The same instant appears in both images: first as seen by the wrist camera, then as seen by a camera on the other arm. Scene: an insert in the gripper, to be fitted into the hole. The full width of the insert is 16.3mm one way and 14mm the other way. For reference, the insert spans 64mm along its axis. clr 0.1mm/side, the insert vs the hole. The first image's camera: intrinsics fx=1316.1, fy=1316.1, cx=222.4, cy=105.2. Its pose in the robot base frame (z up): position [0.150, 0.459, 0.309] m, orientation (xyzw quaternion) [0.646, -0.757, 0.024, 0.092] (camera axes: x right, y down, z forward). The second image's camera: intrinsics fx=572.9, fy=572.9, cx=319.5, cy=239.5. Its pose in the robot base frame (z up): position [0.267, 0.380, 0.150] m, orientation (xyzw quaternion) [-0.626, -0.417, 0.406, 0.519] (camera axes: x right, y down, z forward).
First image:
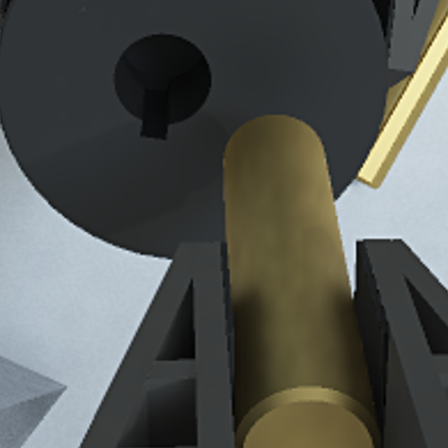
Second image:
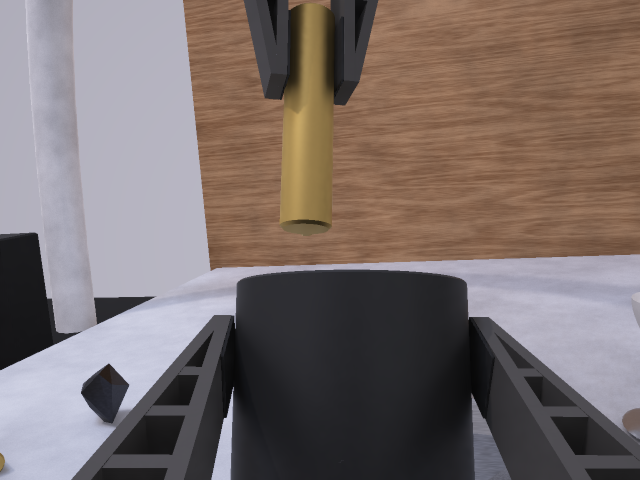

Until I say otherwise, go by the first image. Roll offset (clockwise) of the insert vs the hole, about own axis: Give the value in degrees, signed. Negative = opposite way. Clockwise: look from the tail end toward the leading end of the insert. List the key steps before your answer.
Across its leading end, its midline runs from (230, 150) to (316, 165)
Matched to the hole, that would run from (230, 151) to (316, 164)
So it's rolled about 1° clockwise
Final answer: 1

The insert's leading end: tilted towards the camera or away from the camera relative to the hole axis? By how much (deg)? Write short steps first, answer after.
Leading end at (273, 158)
50 mm back along its center line: (297, 368)
If it were straight, that would be at (307, 356)
The difference has a component of 12.1 px away from the camera
At about 8.3 px/mm, that's 12.1 / 8.3 = 1.5 mm
Its tail end leans asin(1.5 / 50) = 2° that way, so its leading end points towards the camera
Final answer: towards, 2°

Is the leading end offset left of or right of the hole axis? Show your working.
Leading end at (273, 158), hole at (162, 80)
Gap along the axis ≈ 14.8 mm
Pushed straight in, it lands at (266, 117)
Its miss has a component of 101.0 px right
Scale that way ≈ 6.78 px/mm
Offset = 101.0 / 6.78 = 14.9 mm
Final answer: right

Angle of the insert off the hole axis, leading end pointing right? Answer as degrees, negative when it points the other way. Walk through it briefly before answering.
Leading end at (273, 158)
50 mm back along its center line: (297, 368)
If it were straight, that would be at (307, 356)
The difference has a component of 10.3 px left
At about 9.71 px/mm, that's 10.3 / 9.71 = 1.1 mm
Its tail end leans asin(1.1 / 50) = 1° that way, so its leading end points right
Final answer: 1

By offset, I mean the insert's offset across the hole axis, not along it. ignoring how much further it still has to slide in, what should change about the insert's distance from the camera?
make it closer

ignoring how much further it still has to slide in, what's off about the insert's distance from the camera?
it's too far
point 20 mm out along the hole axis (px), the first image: (161, 133)
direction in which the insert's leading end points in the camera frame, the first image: [-0.01, -0.40, 0.92]
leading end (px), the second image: (305, 229)
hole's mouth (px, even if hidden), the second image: (368, 283)
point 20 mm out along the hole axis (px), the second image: (367, 208)
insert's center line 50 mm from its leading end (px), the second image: (309, 58)
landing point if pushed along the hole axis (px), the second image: (305, 284)
